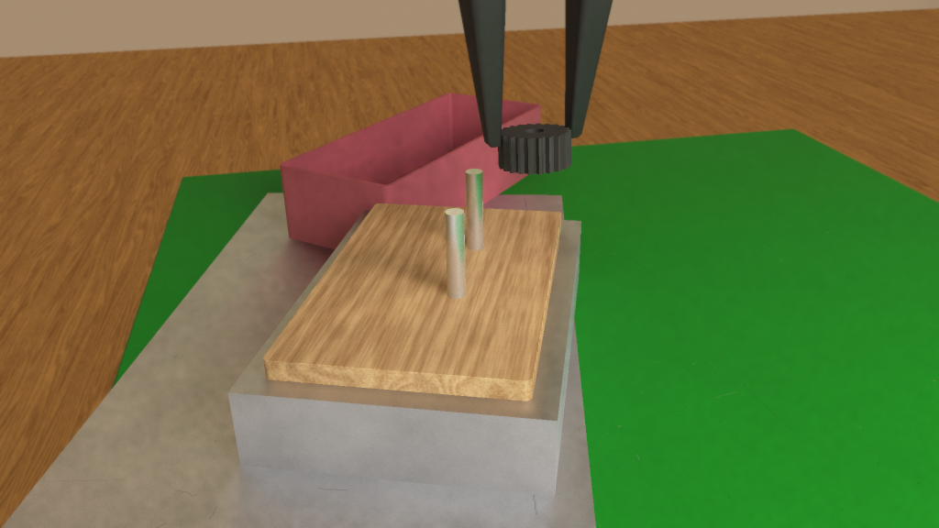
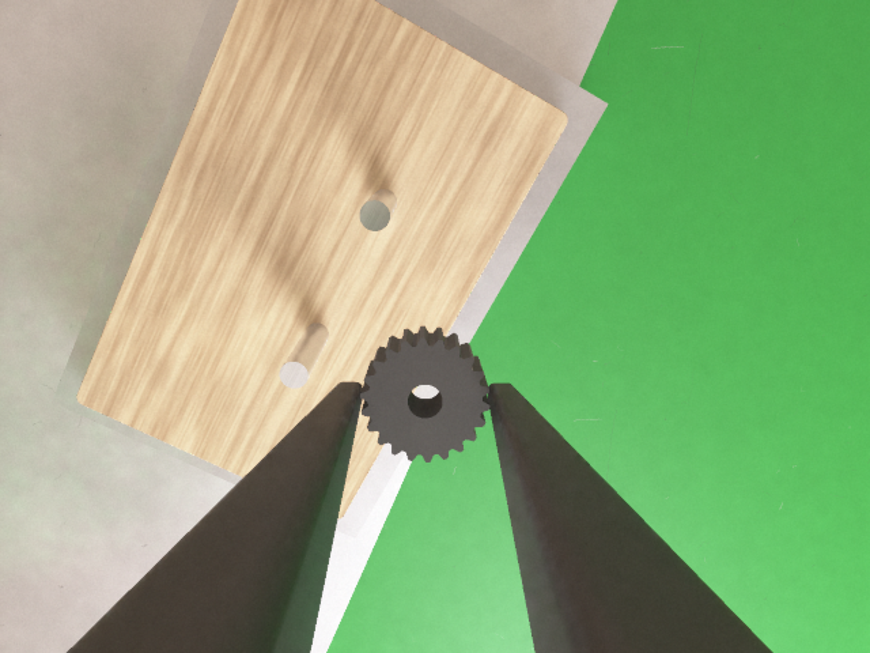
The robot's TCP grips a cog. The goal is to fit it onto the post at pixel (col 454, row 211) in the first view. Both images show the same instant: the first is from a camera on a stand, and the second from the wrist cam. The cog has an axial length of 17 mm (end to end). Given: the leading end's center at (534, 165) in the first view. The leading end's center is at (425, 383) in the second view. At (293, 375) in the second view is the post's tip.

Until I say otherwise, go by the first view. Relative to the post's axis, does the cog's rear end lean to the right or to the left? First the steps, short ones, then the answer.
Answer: Leading end at (534, 165)
10 mm back along its center line: (534, 144)
If it were straight, that would be at (535, 145)
The difference has a component of 0.7 px to the left
At about 2.11 px/mm, that's 0.7 / 2.11 = 0.3 mm
Its rear end leans asin(0.3 / 10) = 2° that way, so its leading end points to the right
Answer: Left

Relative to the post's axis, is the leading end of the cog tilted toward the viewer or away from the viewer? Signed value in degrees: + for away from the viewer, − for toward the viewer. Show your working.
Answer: If it were straight, the cog would be seen about 71° from end-on
It's seen about 76° from end-on
Its rear end leans 76 - 71 = 5° away from the viewer, so its leading end points toward the viewer
Answer: -5

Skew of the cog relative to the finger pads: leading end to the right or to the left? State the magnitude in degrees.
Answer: 0°

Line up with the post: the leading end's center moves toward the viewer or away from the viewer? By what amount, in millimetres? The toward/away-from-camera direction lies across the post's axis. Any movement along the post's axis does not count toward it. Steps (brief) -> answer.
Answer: The first view: leading end at (534, 165), post at (454, 211)
The second view: leading end at (425, 383), post at (293, 375)
Let g be the gap along the axis, d the offset away from the first view's camera, and s the offset to the right in the first view
s ≈ 38.1 mm
In the first view it looks 21.2 mm out along the axis: 0.93 g + 0.38 d - 0.02 s = 21.2
In the second view it looks -15.7 mm out along the axis: 0.41 g - 0.9 d - 0.17 s = -15.7
Solving: g = 16.4 mm, d = 17.7 mm
Answer: Toward, 17.7 mm

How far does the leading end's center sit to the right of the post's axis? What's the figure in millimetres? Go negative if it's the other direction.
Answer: +38.1

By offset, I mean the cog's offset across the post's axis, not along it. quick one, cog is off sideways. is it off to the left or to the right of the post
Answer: to the right
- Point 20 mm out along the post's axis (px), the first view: (453, 171)
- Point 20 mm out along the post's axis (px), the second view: (279, 400)
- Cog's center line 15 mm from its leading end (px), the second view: (425, 399)
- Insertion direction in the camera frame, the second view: [-0.01, -0.28, 0.96]
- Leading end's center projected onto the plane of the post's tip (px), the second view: (425, 364)
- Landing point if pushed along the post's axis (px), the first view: (534, 197)
